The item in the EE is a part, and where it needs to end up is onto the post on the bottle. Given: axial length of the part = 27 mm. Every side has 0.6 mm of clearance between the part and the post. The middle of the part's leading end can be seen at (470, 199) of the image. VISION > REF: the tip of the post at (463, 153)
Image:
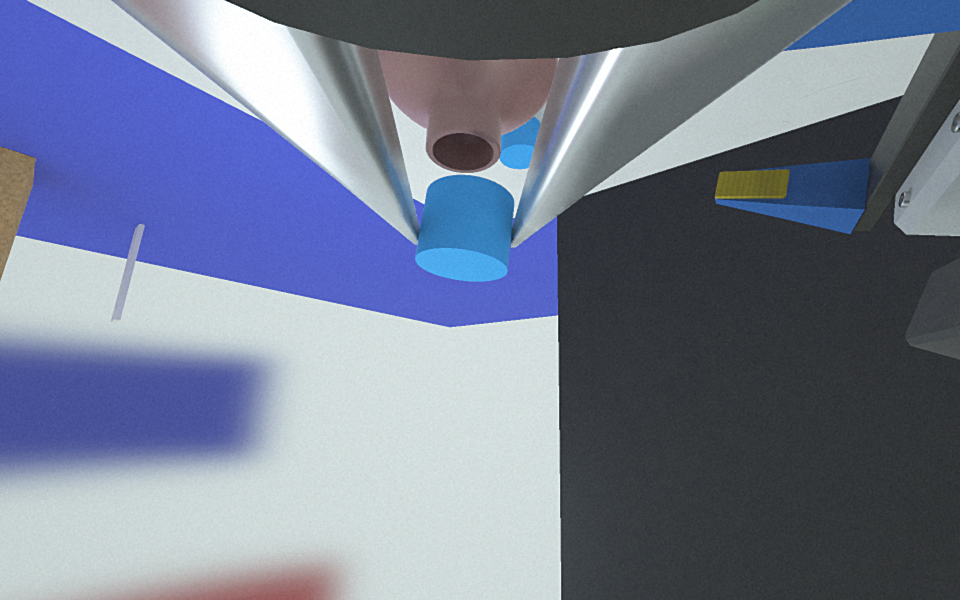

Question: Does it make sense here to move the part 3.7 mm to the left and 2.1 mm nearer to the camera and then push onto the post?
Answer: Not yet. Tilt the part's tail end 5 degrees to the right, pivoting on its leading end. Then make that move, and guide it straight on.
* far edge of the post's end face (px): (462, 173)
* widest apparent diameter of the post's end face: 72 px
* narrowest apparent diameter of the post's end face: 43 px
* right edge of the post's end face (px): (499, 155)
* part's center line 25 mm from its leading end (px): (462, 260)
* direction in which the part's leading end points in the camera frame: [0.12, -0.96, 0.26]
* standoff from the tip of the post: 18.4 mm
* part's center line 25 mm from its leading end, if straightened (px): (467, 261)
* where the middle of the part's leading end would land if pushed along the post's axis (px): (472, 157)
